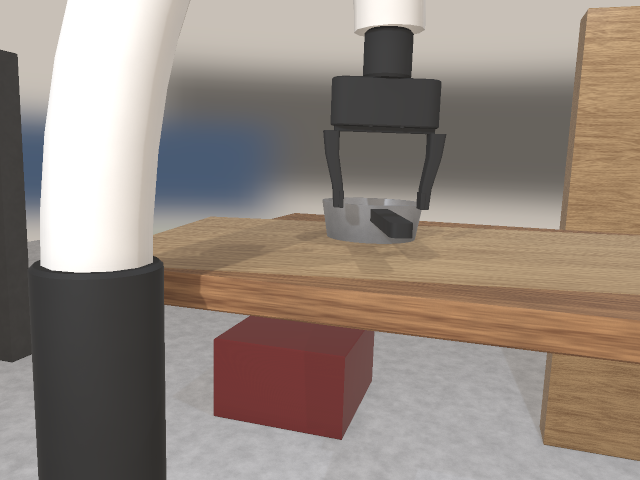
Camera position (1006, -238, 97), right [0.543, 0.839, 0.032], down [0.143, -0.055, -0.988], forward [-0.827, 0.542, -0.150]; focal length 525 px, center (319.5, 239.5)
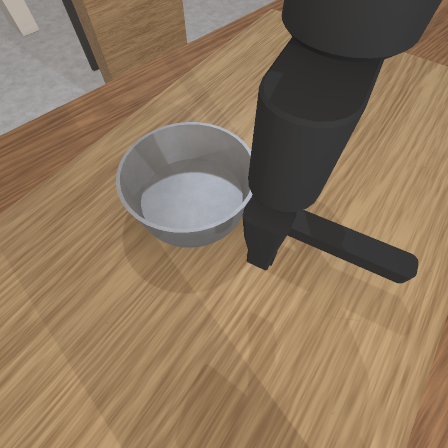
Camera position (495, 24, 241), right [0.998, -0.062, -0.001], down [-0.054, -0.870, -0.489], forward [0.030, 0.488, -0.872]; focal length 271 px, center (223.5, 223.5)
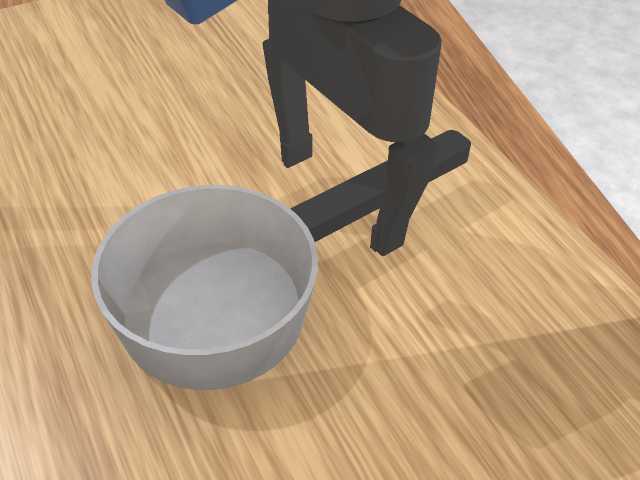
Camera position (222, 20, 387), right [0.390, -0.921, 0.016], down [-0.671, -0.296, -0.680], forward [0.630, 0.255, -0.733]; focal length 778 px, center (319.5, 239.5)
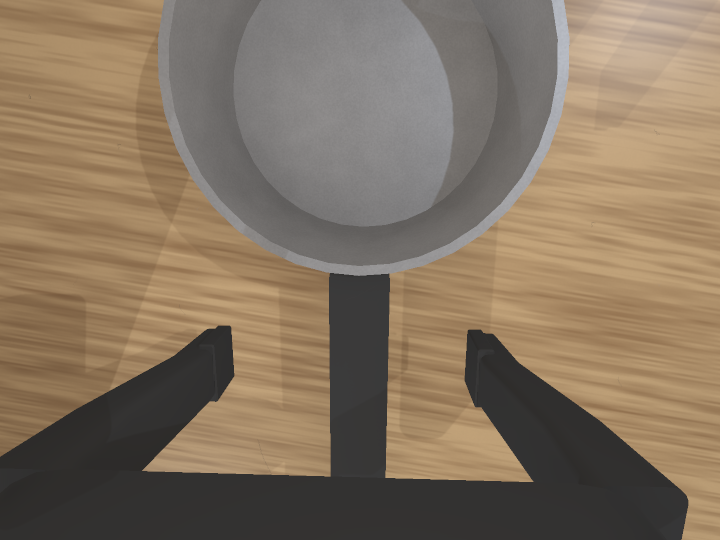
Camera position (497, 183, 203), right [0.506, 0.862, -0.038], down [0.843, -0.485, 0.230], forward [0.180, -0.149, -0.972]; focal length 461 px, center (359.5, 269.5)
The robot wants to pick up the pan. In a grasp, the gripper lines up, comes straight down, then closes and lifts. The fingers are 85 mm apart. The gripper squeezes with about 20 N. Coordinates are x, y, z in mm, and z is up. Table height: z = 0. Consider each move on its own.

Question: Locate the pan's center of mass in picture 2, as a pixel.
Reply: (200, 193)

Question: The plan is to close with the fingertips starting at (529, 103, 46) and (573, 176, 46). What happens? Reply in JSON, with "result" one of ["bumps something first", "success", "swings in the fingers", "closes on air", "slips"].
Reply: {"result": "closes on air"}

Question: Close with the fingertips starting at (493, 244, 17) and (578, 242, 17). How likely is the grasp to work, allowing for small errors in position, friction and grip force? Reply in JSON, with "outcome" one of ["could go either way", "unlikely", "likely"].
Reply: {"outcome": "unlikely"}
